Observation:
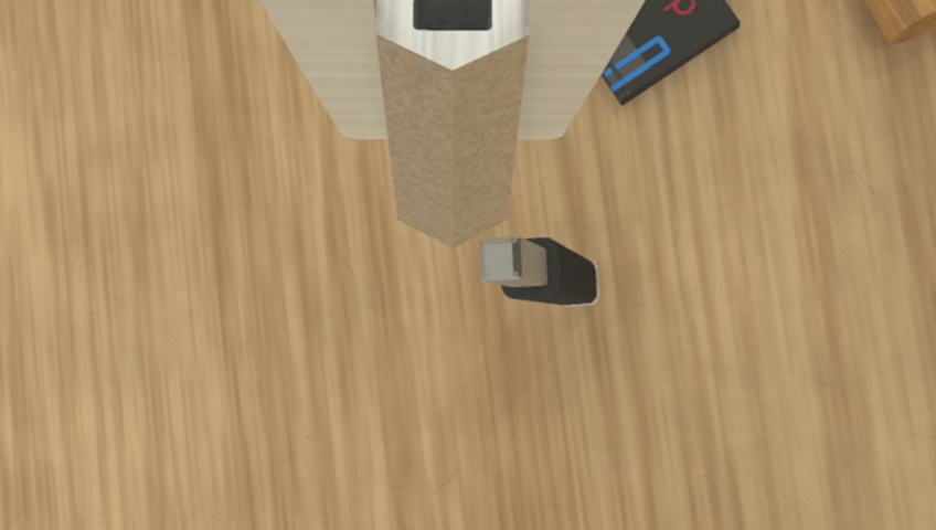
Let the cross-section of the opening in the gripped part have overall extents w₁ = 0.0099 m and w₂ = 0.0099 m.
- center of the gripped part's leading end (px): (452, 193)
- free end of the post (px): (498, 258)
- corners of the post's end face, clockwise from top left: (480, 241), (515, 239), (516, 275), (481, 277)
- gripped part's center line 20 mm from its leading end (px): (452, 129)
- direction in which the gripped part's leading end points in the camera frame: [-0.02, 0.43, 0.90]
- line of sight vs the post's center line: 13 degrees
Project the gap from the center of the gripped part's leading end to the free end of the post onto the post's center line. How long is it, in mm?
Unclear when looking along the axis: about 29 to 50 mm. A look from the side would help.
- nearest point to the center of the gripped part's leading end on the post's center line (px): (449, 242)
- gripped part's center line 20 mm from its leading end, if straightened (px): (417, 175)
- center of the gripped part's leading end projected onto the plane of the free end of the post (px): (500, 218)
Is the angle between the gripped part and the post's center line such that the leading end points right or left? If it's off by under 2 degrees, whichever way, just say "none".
left
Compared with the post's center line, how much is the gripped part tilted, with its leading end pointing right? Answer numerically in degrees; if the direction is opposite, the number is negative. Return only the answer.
-14
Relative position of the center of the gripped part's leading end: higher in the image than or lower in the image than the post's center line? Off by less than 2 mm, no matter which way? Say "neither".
higher
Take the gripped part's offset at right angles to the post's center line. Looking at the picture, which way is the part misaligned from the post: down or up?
Up
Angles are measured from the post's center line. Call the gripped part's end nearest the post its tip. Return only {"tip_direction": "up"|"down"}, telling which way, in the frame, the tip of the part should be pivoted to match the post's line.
{"tip_direction": "up"}
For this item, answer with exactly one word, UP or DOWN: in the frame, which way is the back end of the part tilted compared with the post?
UP
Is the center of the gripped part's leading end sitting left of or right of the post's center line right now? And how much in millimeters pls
1 mm right
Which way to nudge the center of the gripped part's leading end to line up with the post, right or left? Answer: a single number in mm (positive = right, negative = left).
-1
